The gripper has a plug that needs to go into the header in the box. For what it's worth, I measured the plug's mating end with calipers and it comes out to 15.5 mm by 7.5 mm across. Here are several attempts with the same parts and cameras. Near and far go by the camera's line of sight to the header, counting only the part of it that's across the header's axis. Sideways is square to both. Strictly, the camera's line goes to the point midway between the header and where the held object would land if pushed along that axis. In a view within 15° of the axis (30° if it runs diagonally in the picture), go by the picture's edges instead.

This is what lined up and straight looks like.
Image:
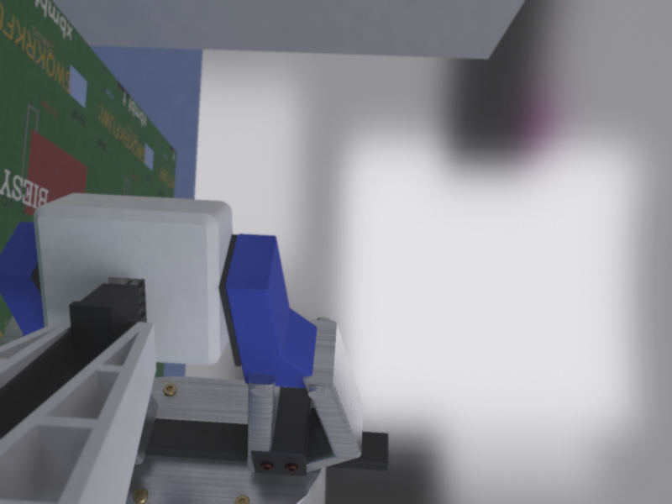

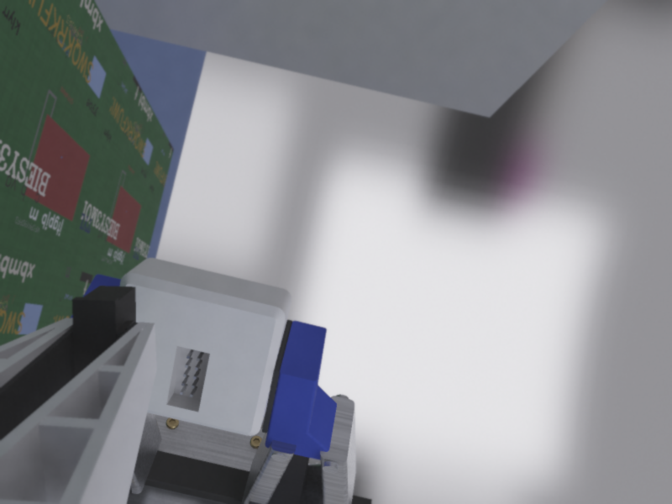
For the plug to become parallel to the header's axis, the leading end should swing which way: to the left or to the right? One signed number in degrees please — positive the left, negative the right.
-5

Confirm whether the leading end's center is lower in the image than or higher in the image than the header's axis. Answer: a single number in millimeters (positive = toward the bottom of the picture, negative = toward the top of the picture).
-19.6

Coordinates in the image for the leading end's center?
x=118, y=320

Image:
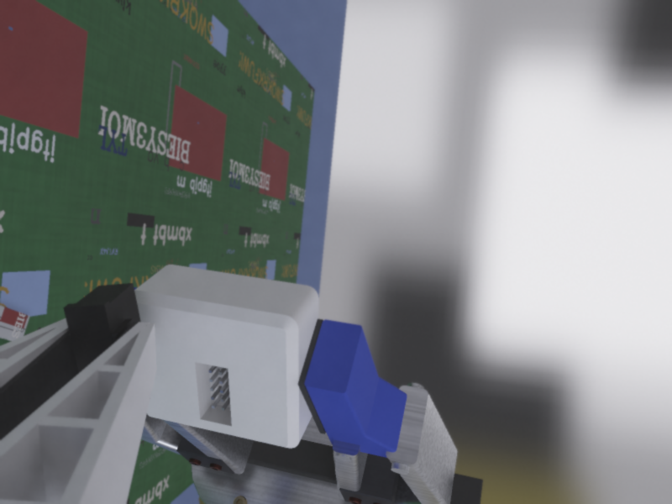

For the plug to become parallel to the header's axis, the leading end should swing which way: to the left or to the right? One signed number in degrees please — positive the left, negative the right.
-5

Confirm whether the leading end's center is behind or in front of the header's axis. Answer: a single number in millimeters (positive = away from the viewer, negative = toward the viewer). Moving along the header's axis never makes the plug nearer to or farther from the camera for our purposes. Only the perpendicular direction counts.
-2.8

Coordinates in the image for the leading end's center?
x=123, y=317

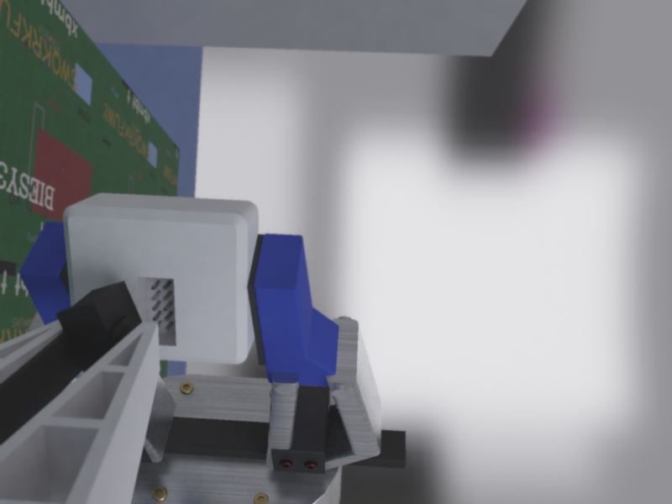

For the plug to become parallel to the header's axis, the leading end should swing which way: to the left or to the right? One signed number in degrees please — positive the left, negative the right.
0

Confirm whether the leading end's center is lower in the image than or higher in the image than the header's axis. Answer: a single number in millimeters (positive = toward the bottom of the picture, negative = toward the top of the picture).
-0.2

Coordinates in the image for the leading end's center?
x=123, y=317

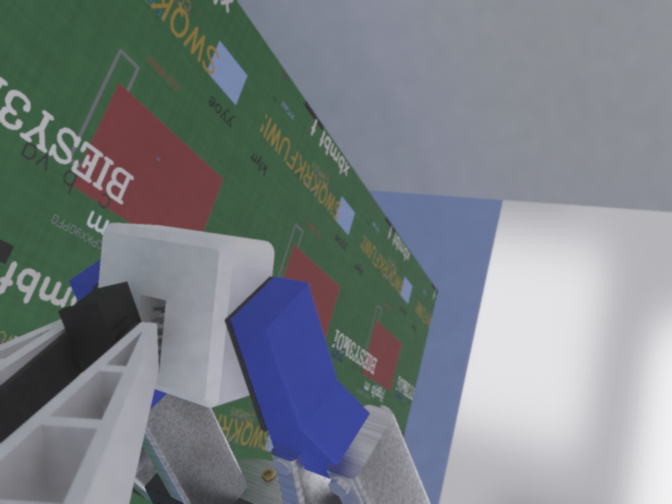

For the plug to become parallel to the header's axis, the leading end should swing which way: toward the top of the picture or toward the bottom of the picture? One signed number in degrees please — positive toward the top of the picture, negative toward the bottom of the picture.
-20

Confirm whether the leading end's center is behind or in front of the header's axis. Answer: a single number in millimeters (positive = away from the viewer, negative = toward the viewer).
2.0

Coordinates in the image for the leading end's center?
x=123, y=317

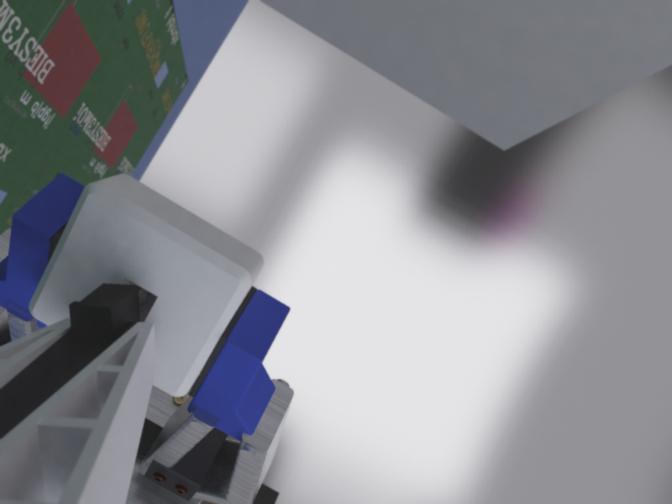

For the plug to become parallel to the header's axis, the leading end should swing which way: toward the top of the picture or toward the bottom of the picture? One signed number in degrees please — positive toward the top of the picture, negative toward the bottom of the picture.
-2

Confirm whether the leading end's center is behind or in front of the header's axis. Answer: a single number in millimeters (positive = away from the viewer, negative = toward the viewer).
0.0

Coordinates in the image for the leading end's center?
x=123, y=317

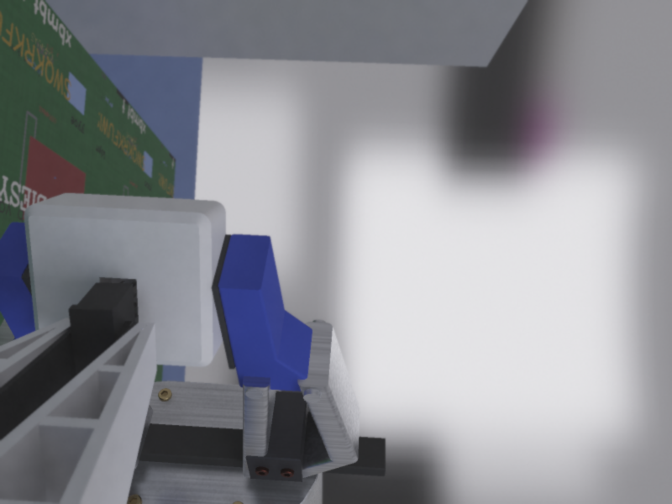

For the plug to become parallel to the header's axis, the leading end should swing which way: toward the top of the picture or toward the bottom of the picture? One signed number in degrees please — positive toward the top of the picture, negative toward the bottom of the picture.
-7

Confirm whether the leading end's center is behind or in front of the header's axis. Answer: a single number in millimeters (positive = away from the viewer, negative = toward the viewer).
0.0

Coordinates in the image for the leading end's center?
x=117, y=315
